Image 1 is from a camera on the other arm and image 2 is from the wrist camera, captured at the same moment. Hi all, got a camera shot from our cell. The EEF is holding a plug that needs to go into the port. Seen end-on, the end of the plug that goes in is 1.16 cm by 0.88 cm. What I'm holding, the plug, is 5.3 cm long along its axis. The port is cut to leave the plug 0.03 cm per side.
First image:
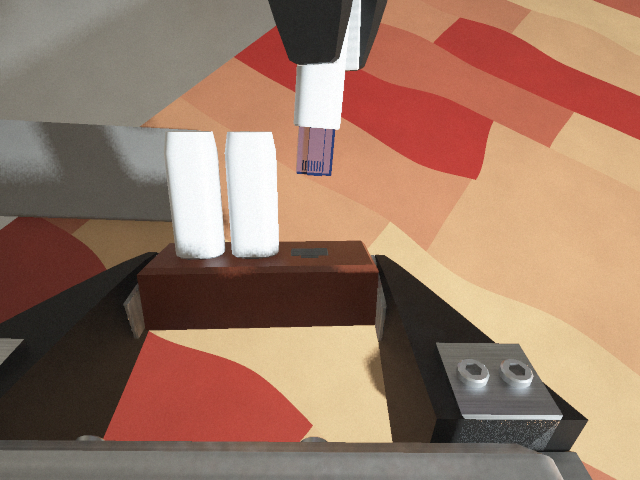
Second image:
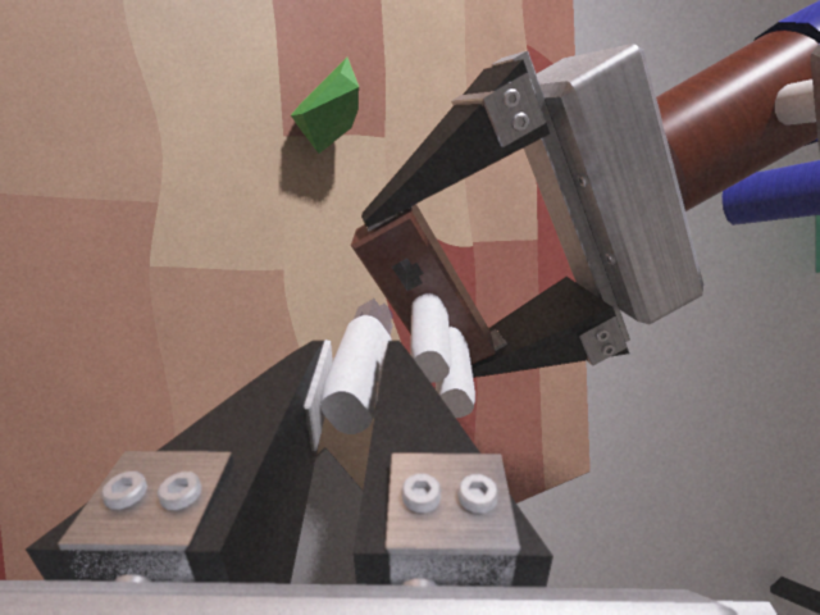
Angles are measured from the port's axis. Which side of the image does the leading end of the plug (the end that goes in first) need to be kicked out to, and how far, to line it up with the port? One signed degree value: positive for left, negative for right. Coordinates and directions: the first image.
-4°
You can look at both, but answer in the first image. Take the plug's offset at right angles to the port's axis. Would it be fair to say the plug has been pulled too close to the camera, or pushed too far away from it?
pushed
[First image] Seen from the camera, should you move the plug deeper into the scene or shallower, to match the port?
Shallower
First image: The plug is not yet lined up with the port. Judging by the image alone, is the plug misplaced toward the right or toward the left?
Toward the right
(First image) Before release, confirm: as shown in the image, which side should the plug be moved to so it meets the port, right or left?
Left
